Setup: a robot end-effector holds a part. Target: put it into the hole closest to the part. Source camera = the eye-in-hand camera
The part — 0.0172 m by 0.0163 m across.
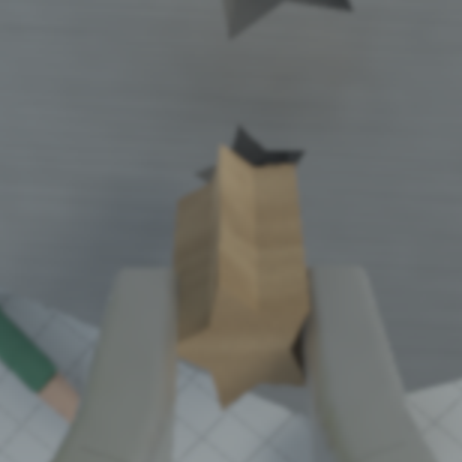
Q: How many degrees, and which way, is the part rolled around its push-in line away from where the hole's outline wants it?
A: 4° counterclockwise.
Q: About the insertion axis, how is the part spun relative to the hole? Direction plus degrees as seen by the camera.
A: CCW 4°
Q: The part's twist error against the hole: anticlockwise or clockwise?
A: The twist error is anticlockwise.
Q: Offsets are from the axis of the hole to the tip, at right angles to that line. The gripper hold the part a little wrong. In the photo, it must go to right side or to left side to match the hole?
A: Right side
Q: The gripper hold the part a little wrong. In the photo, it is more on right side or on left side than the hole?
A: Left side
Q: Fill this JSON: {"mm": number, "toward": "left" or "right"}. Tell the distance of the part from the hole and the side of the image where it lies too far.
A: {"mm": 2, "toward": "left"}
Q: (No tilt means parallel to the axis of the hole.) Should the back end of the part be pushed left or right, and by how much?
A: Left, 3°
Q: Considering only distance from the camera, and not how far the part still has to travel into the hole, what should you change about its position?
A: Move it farther from the camera
